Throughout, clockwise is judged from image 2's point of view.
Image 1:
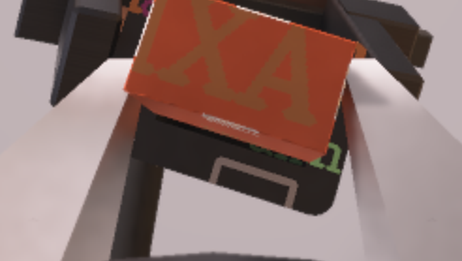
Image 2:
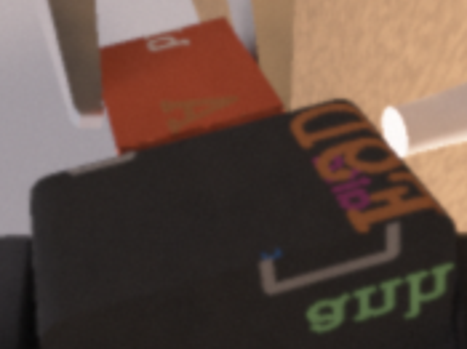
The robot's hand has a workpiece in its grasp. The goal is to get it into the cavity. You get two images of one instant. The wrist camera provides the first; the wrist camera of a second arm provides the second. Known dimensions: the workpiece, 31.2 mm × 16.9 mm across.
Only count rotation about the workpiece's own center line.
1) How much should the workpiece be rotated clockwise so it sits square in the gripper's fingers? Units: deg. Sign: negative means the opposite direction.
17
